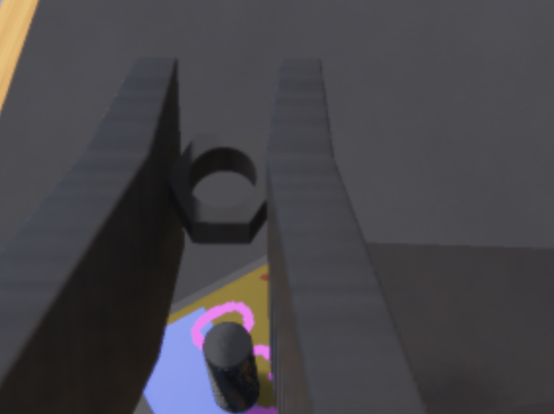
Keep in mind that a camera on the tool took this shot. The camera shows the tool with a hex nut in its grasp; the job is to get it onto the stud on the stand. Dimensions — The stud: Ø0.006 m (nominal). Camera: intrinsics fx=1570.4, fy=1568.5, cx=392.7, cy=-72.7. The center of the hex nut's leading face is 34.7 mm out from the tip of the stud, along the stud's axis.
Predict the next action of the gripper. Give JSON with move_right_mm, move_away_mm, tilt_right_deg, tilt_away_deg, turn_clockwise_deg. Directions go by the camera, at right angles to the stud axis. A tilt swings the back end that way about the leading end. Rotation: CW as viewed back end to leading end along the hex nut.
{"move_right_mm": -2.5, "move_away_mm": -0.4, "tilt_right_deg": -3, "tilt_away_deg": 1, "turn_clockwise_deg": 0}
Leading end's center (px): [224, 201]
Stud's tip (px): [227, 344]
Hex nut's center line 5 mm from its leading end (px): [222, 177]
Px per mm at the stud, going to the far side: 8.1
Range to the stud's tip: 19.1 cm
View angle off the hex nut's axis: 27°
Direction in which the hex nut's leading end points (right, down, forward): [-0.06, 0.59, 0.80]
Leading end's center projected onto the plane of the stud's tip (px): [247, 336]
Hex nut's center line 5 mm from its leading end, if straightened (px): [220, 177]
